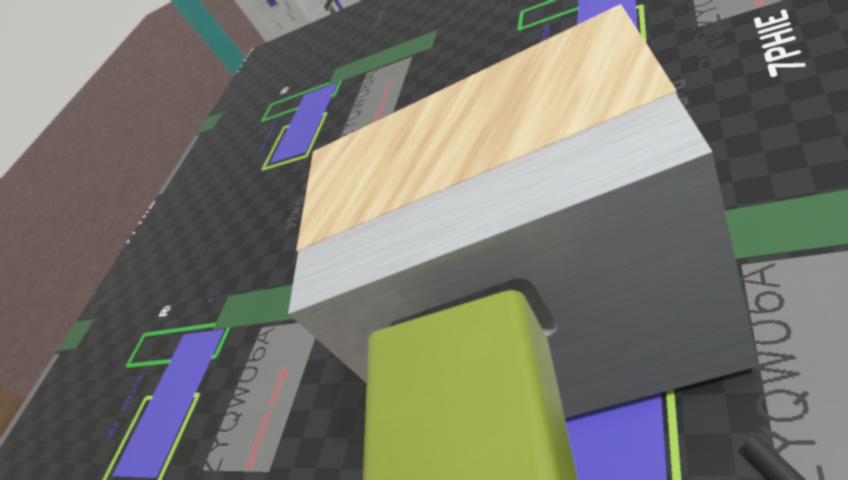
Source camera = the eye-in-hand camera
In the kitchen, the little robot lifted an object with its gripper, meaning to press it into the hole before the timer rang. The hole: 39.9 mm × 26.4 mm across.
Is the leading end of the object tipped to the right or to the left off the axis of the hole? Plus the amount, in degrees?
0.0°
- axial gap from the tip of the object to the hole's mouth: 10.2 mm
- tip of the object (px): [459, 341]

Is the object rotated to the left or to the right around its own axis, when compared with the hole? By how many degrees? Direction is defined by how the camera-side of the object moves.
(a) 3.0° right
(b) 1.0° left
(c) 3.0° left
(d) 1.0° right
a
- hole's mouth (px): [473, 328]
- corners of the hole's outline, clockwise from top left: [382, 325], [526, 274], [561, 331], [429, 373]

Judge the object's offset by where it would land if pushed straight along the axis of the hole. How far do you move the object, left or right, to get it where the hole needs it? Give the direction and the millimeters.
3.9 mm right

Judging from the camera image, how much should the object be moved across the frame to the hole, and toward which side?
3.9 mm toward the right
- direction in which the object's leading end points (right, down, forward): [-0.03, -0.70, 0.71]
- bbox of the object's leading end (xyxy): [363, 286, 551, 386]

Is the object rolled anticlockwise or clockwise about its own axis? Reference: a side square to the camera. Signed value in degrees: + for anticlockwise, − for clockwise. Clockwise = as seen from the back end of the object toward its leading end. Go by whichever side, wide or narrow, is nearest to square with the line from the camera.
19.2
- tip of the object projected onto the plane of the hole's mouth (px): [456, 307]

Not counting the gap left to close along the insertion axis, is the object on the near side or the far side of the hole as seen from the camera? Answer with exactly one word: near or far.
near

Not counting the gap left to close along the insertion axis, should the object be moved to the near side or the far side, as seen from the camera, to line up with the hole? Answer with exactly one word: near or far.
far
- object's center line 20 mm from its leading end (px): [466, 417]
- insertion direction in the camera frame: [-0.03, -0.70, 0.71]
